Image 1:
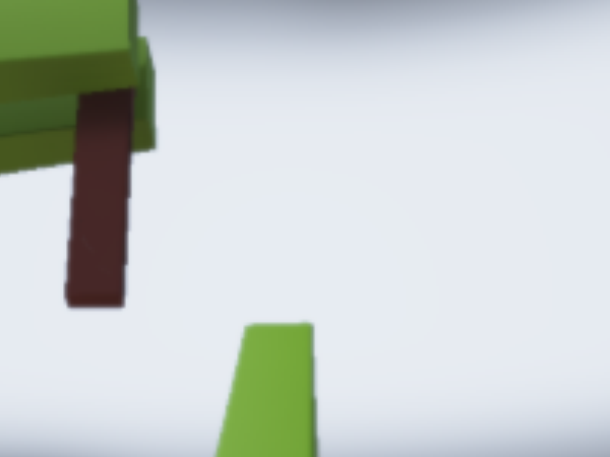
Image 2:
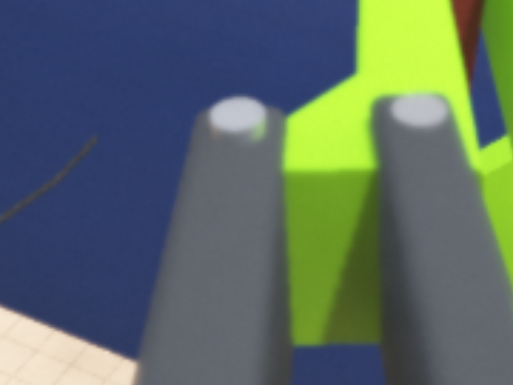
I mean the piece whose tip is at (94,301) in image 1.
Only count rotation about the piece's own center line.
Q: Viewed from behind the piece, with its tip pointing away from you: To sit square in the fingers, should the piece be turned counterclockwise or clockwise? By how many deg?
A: 5° clockwise
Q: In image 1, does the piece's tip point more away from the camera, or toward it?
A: Toward
